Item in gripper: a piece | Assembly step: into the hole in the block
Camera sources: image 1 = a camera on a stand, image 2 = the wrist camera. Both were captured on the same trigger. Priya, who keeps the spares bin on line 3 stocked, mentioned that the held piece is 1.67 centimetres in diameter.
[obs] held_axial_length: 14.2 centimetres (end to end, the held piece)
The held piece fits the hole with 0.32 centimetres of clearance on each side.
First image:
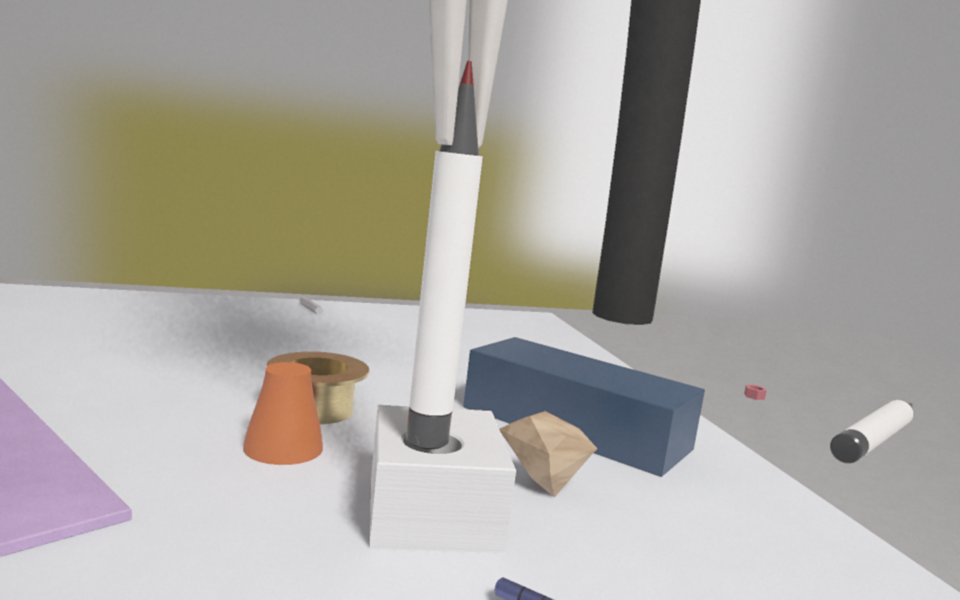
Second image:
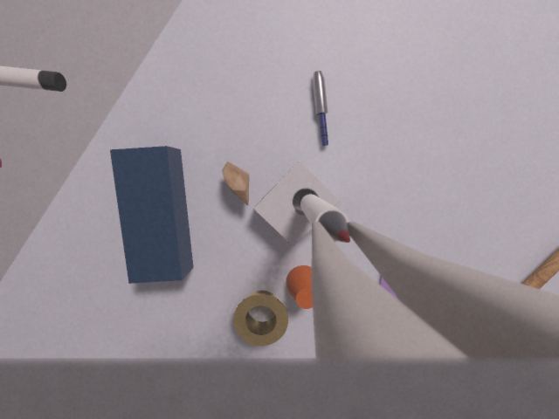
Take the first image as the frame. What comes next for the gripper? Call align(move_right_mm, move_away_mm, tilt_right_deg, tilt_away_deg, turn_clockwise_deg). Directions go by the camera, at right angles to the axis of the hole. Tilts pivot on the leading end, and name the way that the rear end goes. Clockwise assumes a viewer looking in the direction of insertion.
align(2.1, 1.7, 0, 0, 0)
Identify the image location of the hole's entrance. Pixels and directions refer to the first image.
[432, 440]
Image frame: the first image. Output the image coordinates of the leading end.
[427, 441]
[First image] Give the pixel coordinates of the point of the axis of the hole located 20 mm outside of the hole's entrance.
[438, 392]
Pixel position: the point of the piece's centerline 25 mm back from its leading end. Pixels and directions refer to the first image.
[433, 380]
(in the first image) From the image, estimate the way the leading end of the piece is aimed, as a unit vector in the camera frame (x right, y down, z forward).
[-0.12, 0.97, 0.20]
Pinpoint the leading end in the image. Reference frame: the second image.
[308, 202]
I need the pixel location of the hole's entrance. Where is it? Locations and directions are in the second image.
[305, 201]
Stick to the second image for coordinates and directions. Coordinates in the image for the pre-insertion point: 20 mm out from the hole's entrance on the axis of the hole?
[307, 204]
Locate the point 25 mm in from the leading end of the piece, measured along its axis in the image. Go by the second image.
[311, 205]
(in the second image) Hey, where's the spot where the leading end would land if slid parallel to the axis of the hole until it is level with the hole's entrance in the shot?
[308, 202]
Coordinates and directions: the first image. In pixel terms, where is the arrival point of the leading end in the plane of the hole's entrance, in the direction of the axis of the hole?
[427, 441]
